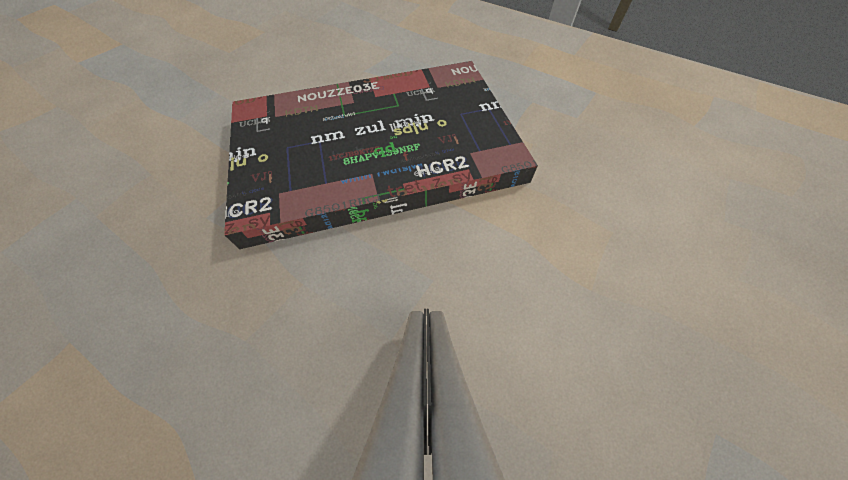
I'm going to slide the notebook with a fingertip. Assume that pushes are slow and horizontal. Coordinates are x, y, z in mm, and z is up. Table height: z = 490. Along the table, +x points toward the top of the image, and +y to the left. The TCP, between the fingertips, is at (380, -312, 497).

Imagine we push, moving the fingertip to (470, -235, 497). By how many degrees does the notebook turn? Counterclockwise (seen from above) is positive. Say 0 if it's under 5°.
-36
